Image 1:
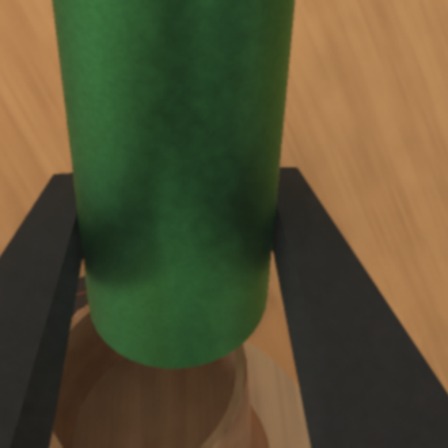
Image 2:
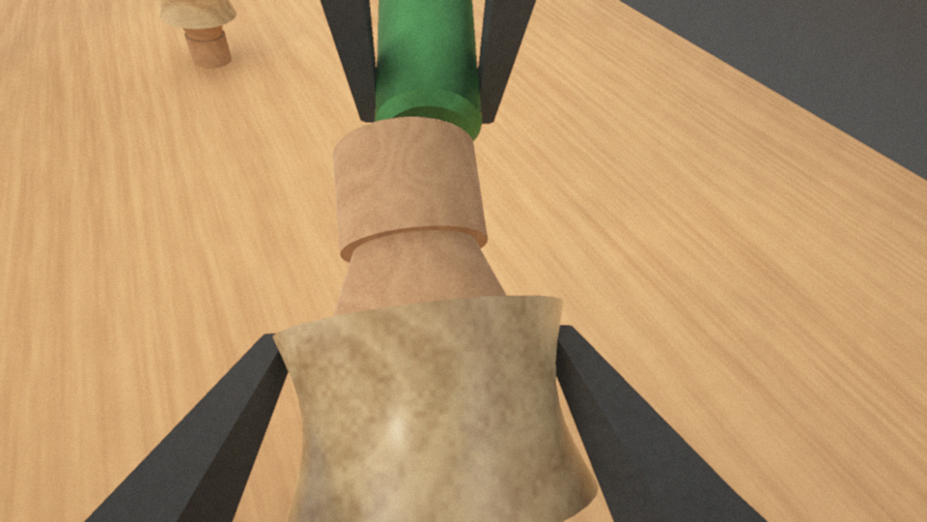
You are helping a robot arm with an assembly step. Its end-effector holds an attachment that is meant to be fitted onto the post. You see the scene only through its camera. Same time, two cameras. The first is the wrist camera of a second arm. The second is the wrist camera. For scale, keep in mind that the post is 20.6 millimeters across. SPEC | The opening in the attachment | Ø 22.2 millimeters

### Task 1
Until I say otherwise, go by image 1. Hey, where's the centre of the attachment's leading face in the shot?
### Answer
(142, 371)
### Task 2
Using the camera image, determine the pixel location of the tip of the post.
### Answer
(179, 300)
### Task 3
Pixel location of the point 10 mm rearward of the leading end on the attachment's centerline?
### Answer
(153, 409)
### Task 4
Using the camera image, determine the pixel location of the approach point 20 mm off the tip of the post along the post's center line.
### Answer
(180, 401)
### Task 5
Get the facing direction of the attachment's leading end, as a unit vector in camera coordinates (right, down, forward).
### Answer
[-0.02, -0.77, -0.64]
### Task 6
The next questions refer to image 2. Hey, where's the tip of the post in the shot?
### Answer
(429, 135)
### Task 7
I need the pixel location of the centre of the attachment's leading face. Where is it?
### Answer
(404, 154)
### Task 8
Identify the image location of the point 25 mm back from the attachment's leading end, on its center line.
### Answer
(420, 292)
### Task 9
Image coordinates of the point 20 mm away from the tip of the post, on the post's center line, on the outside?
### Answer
(431, 229)
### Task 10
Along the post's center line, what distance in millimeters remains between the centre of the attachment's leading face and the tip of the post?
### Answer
7.2 mm
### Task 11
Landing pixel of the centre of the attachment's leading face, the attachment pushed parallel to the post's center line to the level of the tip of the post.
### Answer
(404, 121)
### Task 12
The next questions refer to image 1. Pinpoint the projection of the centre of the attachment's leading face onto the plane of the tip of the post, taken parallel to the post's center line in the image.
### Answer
(139, 332)
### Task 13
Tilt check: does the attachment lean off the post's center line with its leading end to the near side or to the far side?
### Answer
near side
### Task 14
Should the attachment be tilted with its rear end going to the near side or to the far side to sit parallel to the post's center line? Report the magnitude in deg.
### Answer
7.6° to the near side
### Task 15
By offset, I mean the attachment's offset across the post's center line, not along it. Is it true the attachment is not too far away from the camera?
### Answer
Yes
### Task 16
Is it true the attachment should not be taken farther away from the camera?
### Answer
No
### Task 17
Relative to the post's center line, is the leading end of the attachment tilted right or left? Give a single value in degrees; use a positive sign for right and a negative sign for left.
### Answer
-5.8
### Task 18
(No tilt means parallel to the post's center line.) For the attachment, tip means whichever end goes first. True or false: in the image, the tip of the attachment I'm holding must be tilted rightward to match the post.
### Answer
True
